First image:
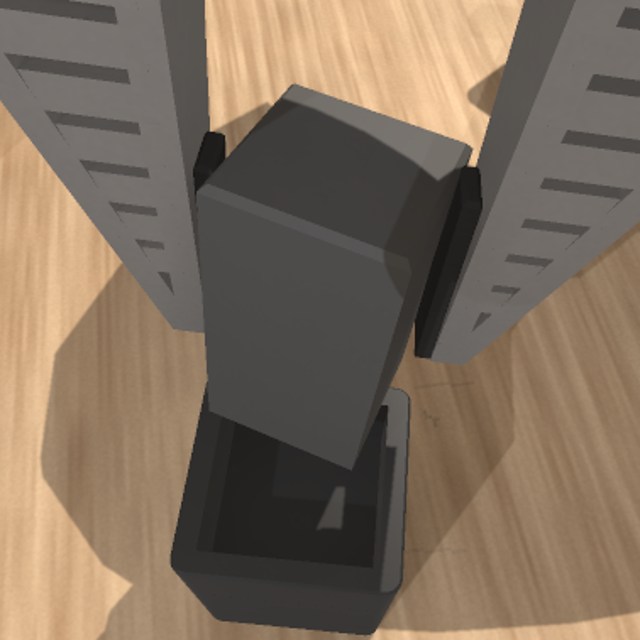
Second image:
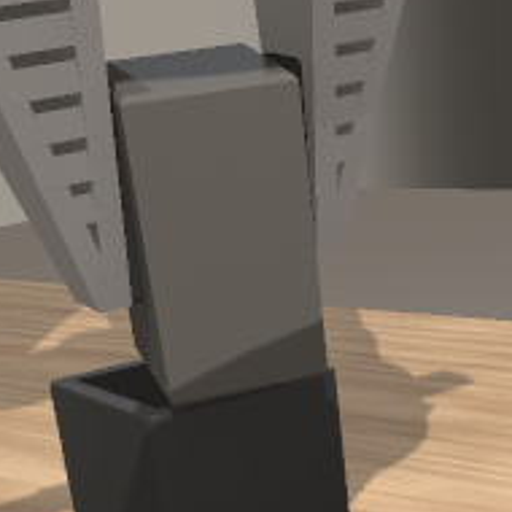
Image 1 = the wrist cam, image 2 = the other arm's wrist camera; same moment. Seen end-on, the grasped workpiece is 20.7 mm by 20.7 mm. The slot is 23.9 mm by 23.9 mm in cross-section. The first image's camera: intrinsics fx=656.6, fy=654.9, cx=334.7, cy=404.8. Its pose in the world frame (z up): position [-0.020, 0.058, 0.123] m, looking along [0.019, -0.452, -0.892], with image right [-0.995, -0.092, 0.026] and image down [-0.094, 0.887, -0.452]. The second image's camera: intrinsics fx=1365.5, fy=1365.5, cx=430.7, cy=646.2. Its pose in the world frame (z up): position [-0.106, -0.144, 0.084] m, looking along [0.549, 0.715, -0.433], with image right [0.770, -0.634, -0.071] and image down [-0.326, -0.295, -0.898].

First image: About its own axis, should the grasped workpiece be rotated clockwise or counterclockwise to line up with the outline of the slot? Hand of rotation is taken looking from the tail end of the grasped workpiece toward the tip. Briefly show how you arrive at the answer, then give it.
Across its tip, its midline runs from (248, 362) to (372, 412)
Matched to the slot, that would run from (242, 377) to (376, 396)
So it's rolled about 17° clockwise
Answer: Counterclockwise

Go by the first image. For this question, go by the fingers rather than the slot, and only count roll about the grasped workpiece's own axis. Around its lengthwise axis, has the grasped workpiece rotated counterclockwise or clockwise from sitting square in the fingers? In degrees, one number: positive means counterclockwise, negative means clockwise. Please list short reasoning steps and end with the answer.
Across its tip, its midline runs from (248, 362) to (372, 412)
Square in the fingers, that would run from (242, 377) to (376, 396)
So it's rolled about 17° clockwise
Answer: -17

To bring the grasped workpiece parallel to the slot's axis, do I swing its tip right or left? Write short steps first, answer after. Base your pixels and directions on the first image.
Tip at (309, 386)
30 mm back along its center line: (336, 220)
If it were straight, that would be at (307, 245)
The difference has a component of 31.0 px right
At about 9.73 px/mm, that's 31.0 / 9.73 = 3.2 mm
Its tail end leans asin(3.2 / 30) = 6° that way, so its tip points left
Answer: Right

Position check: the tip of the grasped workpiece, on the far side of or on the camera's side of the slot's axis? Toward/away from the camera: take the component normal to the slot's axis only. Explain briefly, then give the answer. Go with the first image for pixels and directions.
The first image: tip at (309, 386), slot at (297, 474)
The second image: tip at (229, 363), slot at (190, 374)
Let g be the gap along the axis, d the offset away from the first image's camera, and s the offset to the right in the first image
s ≈ 2.2 mm
In the first image it looks 12.2 mm out along the axis: 0.36 g + 0.93 d - 0.03 s = 12.2
In the second image it looks 0.8 mm out along the axis: 0.97 g - 0.19 d - 0.14 s = 0.8
Solving: g = 3.5 mm, d = 11.8 mm
Answer: Far side

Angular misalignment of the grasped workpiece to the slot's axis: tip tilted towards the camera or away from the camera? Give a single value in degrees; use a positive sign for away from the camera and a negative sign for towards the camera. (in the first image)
-7

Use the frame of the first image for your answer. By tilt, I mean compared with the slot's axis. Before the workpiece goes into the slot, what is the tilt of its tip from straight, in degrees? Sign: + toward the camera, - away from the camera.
+7°
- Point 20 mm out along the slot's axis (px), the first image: (293, 409)
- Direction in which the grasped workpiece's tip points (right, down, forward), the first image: [-0.12, 0.56, 0.82]
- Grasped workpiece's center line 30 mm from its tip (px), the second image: (196, 130)
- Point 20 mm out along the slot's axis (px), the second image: (168, 227)
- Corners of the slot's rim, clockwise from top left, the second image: (74, 380), (218, 345), (308, 369), (157, 408)
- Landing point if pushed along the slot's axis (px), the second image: (233, 389)
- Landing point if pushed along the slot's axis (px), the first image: (310, 398)

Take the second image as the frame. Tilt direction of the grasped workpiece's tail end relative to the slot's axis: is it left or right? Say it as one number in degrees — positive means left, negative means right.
1
